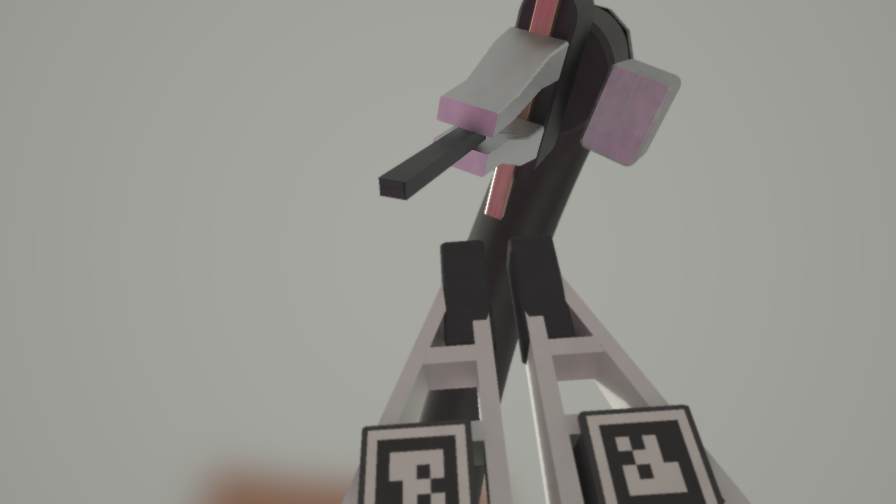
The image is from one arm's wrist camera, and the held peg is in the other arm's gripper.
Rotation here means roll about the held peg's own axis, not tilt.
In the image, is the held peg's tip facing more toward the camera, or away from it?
Toward
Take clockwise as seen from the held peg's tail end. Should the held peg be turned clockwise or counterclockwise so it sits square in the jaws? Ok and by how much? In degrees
Counterclockwise, 11°
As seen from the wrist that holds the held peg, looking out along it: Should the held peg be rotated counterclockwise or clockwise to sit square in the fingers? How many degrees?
Counterclockwise, 11°
